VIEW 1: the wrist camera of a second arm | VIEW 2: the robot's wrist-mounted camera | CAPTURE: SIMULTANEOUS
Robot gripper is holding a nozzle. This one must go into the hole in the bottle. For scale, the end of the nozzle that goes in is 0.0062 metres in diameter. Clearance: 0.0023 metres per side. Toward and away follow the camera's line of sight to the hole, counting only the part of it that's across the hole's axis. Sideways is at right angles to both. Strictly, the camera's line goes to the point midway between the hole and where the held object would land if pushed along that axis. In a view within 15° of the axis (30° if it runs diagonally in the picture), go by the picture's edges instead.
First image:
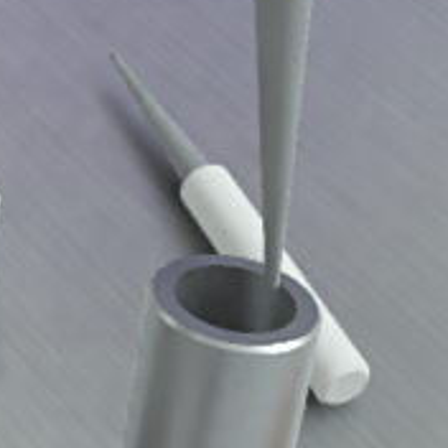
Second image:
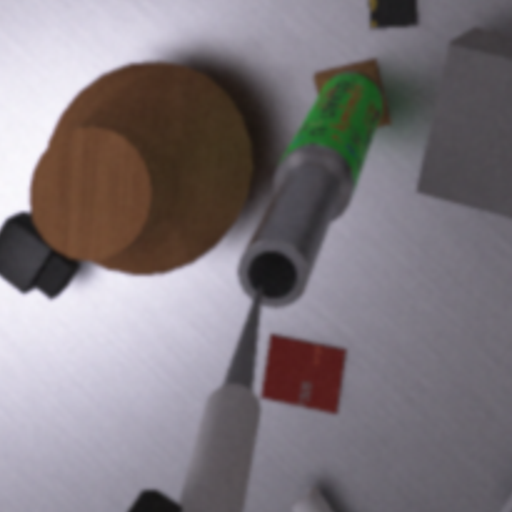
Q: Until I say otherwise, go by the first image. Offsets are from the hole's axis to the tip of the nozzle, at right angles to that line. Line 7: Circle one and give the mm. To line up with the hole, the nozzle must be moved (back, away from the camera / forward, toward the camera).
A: Forward, toward the camera, 3.0 mm
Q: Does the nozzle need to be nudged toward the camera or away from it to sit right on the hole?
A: Toward it
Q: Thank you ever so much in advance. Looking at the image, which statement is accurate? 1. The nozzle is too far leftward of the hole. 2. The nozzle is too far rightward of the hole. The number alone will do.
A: 2
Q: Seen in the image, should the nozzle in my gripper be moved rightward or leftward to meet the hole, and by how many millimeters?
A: Leftward, 2.9 mm
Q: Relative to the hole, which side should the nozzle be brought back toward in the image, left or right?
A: Left
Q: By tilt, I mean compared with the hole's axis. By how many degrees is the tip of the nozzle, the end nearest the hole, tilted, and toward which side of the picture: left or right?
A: 8° to the right
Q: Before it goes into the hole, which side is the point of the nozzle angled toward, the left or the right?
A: It's angled toward the right.
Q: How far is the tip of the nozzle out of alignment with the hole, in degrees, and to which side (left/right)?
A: 8 degrees, right
